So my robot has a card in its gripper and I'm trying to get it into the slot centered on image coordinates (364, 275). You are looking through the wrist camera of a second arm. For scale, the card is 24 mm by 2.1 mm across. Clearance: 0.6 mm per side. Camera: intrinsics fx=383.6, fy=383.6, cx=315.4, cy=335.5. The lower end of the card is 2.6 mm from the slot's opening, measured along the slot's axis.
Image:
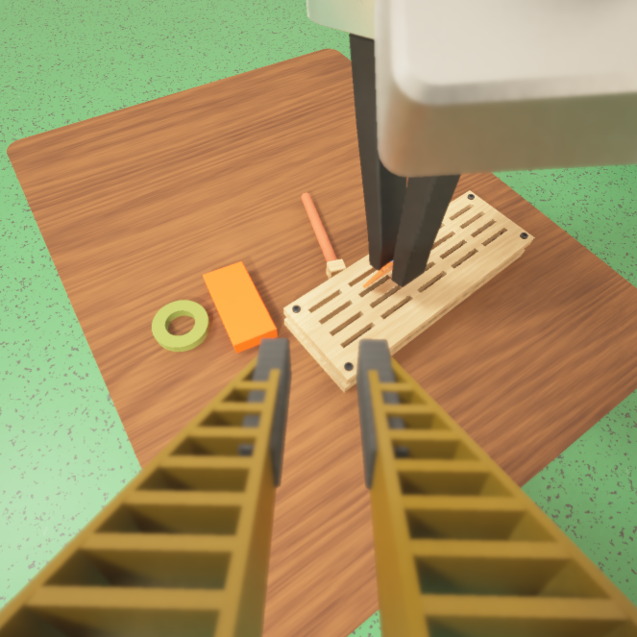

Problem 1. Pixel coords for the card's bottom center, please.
(377, 277)
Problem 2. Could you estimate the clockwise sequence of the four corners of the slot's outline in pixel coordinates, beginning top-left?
(347, 283), (376, 264), (380, 267), (351, 286)
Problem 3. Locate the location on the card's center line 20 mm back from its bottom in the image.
(391, 266)
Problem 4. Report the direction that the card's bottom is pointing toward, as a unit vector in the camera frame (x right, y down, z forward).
[-0.24, 0.20, 0.95]
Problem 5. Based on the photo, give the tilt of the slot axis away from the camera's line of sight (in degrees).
39 deg
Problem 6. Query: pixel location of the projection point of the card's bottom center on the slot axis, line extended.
(364, 273)
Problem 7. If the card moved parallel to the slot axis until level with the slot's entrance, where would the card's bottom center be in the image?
(376, 280)
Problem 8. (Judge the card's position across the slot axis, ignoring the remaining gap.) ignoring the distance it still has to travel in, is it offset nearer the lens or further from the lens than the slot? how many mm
nearer the lens, 1 mm
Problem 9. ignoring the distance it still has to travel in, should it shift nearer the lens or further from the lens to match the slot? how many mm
further from the lens, 1 mm
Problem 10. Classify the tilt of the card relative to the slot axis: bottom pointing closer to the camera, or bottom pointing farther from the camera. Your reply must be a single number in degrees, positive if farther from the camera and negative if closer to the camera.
13
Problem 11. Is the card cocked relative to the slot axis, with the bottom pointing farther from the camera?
Yes
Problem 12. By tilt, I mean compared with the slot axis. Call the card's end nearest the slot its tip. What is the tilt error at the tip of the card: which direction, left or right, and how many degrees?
Left, 16°
